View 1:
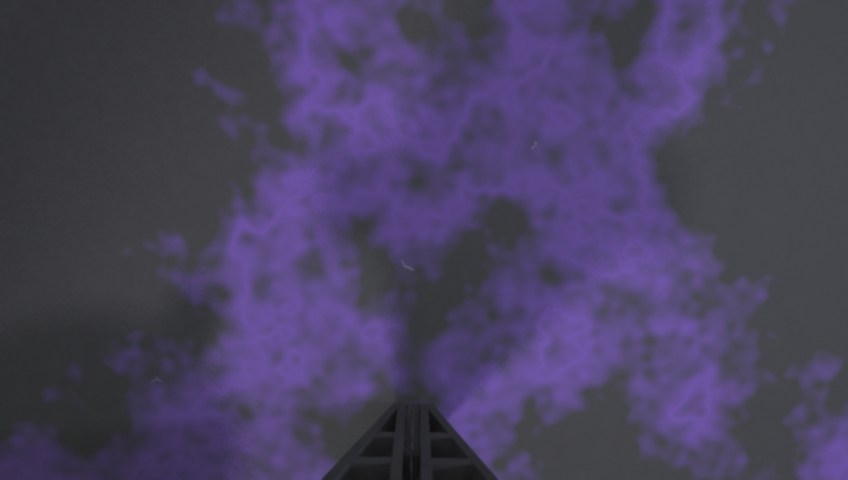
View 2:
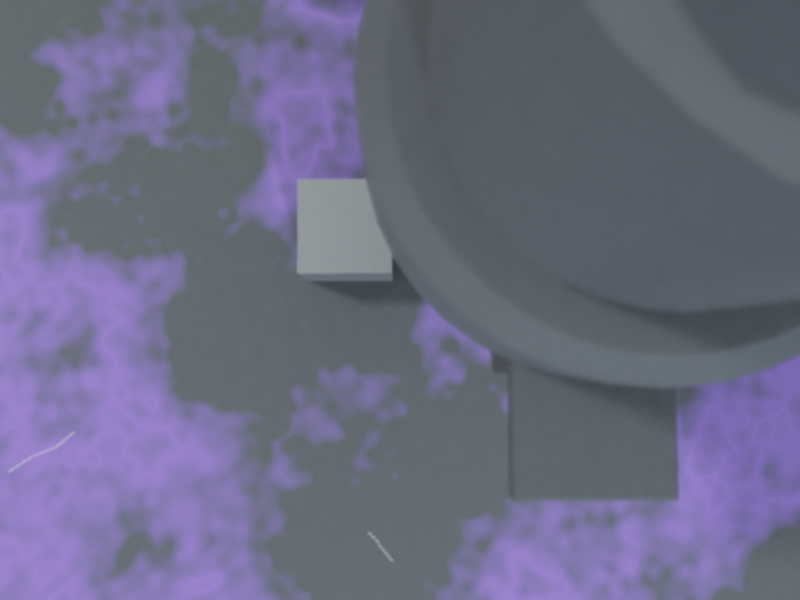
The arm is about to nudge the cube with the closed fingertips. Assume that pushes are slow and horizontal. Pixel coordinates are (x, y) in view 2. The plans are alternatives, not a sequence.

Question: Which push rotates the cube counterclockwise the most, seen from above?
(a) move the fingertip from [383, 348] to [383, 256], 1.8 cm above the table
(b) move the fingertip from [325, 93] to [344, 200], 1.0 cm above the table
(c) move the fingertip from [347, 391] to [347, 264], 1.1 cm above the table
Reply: (a)

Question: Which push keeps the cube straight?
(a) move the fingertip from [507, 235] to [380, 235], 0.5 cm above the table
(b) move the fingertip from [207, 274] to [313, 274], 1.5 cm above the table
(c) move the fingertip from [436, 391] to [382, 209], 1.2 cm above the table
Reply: (a)

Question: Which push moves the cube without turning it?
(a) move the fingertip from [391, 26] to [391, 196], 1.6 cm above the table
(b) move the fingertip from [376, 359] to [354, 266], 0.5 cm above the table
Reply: (b)
